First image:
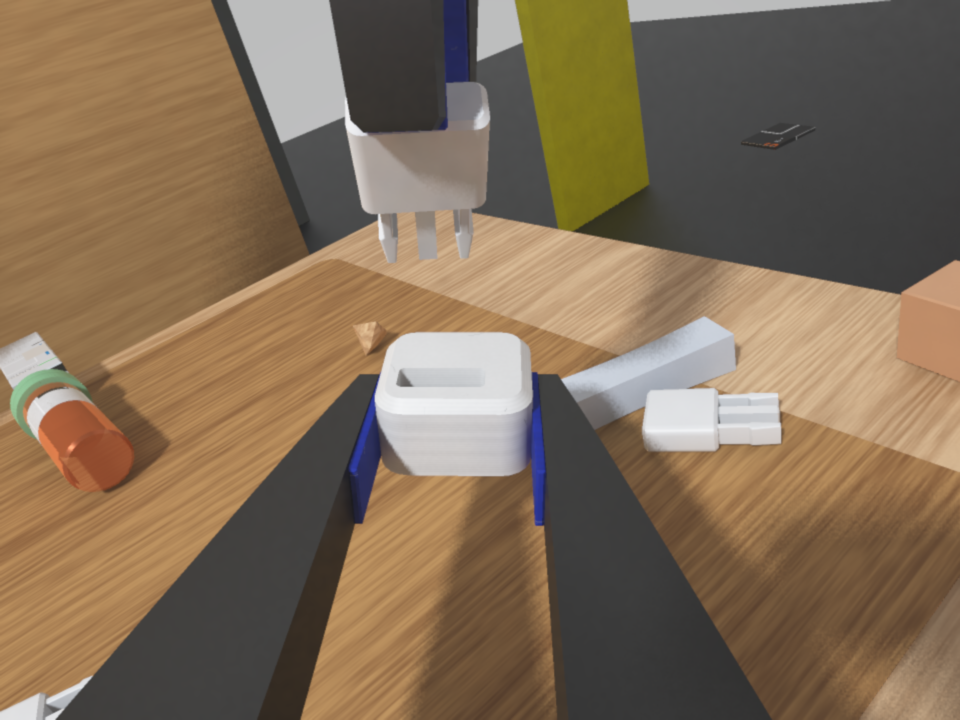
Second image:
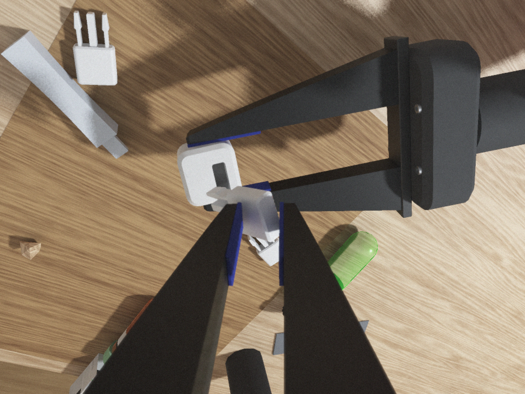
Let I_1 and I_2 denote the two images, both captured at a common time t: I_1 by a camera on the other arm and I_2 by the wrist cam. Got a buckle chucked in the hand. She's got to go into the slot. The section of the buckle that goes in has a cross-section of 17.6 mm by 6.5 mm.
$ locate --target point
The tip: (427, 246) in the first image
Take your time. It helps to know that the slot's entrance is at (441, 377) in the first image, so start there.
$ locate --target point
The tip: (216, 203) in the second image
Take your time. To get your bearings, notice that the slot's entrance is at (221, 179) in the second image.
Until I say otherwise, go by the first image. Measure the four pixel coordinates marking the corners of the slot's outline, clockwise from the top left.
(399, 367), (485, 368), (484, 387), (395, 386)
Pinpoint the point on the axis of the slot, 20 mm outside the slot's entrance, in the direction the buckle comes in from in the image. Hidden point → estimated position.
(436, 291)
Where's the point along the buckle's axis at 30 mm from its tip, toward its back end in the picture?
(419, 140)
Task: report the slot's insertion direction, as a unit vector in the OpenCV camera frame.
[0.02, 0.85, 0.53]
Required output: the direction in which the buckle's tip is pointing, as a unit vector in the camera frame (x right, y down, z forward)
[-0.02, 0.42, 0.91]
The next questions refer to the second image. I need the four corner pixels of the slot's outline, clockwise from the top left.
(211, 164), (224, 161), (231, 192), (218, 195)
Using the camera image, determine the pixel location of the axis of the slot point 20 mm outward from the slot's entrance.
(226, 192)
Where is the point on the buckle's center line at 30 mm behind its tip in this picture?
(258, 214)
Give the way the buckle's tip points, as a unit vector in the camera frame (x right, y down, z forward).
[-0.68, -0.14, 0.72]
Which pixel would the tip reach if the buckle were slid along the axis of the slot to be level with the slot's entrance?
(211, 184)
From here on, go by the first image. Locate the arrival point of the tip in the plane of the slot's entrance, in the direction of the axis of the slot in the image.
(434, 362)
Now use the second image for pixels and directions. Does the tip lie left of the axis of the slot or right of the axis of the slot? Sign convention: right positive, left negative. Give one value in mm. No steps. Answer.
-6
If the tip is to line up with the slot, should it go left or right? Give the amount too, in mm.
right, 6 mm
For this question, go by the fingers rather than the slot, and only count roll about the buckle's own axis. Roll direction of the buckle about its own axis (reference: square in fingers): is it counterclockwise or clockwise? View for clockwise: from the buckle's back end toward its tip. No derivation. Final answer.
counterclockwise
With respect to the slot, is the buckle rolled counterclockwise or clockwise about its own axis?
counterclockwise
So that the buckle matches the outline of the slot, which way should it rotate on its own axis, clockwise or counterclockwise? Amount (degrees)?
clockwise, 7°
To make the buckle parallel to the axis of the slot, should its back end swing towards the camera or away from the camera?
away
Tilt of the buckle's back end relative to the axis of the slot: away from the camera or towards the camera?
towards
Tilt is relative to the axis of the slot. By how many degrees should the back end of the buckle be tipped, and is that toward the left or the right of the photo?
33°, toward the left.
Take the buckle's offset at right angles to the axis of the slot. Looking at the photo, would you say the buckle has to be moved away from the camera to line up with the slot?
No
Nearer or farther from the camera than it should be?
farther
